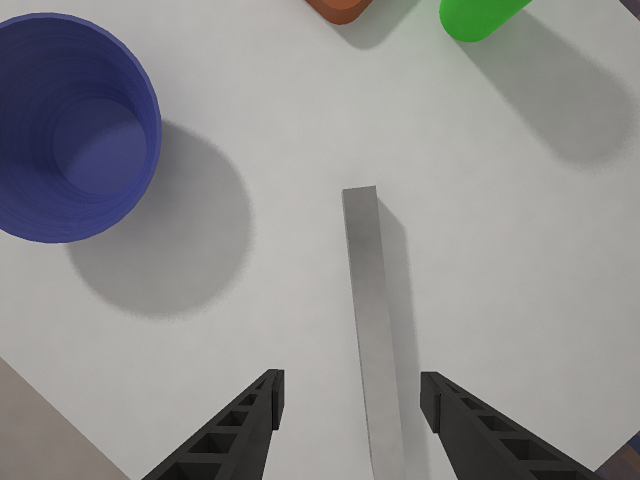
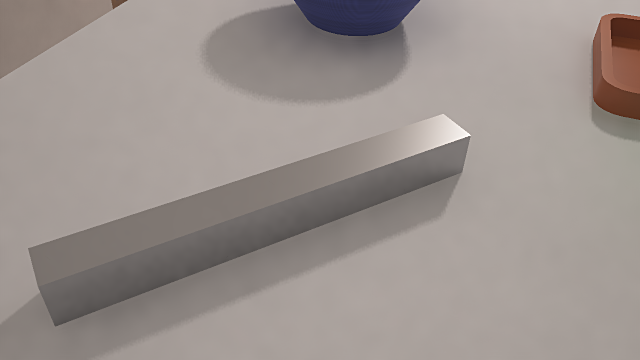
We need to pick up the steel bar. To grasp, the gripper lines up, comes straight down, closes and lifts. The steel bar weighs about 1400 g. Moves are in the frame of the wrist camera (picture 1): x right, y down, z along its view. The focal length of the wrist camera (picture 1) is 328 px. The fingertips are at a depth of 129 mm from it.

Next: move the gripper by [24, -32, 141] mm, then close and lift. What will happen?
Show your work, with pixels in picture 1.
Open fingertips: [332, 271] and [397, 272]
Their height above the table: 17 mm
Way in: clear.
The fingers overlap it by 11 mm from their tips.
Width at the pads: 27 mm
Once gripped, the pads press on it about 5° from head-on.
Weight: about 1400 g
Center of mass: [373, 334], 54 mm horizontally from the middle of where it's gripped
That's more twist than the pads can resist.
Answer: It swings in the fingers, since they grip too far from its center of mass.

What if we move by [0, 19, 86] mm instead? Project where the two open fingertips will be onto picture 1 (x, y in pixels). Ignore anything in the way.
[298, 357] and [379, 359]
